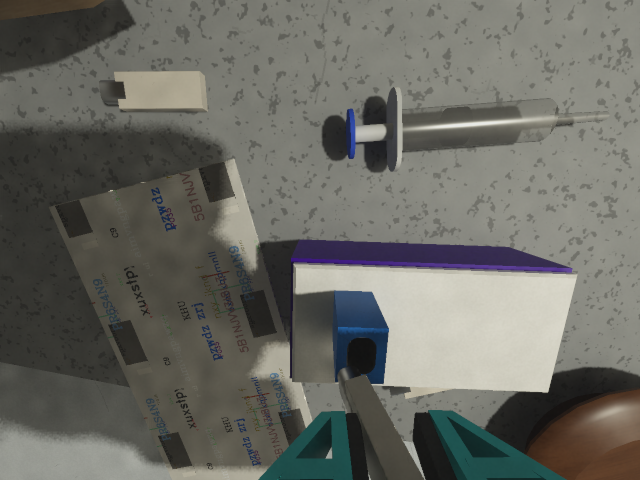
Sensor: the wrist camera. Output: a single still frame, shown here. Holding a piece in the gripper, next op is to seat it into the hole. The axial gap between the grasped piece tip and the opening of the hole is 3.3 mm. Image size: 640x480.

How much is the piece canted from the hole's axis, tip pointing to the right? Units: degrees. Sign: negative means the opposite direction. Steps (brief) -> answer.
Tip at [348, 380]
10 mm back along its center line: [367, 421]
If it were straight, that would be at [354, 422]
The difference has a component of 13.1 px to the right
At about 5.59 px/mm, that's 13.1 / 5.59 = 2.3 mm
Its back end leans asin(2.3 / 10) = 13° that way, so its tip points to the left
Answer: -13
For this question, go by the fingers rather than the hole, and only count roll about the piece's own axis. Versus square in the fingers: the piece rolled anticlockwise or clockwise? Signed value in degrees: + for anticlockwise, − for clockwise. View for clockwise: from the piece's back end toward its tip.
7
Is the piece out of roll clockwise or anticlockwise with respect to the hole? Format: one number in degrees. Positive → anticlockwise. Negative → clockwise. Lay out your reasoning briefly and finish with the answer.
Across its tip, its midline runs from [338, 384] to [359, 377]
Matched to the hole, that would run from [338, 382] to [359, 379]
So it's rolled about 11° anticlockwise
Answer: 11
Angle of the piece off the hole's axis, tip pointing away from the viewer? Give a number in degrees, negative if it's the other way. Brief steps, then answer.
Tip at [348, 380]
10 mm back along its center line: [367, 421]
If it were straight, that would be at [354, 422]
The difference has a component of 2.6 px away from the viewer
At about 4.67 px/mm, that's 2.6 / 4.67 = 0.6 mm
Its back end leans asin(0.6 / 10) = 3° that way, so its tip points toward the viewer
Answer: -3
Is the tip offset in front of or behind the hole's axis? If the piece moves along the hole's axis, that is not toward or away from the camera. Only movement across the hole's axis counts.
Behind
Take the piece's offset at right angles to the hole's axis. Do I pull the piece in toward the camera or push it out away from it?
Pull it in toward the camera, 3.1 mm.
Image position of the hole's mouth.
[361, 356]
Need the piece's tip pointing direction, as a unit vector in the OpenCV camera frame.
[-0.23, -0.21, 0.95]
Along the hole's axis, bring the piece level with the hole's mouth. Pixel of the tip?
[347, 370]
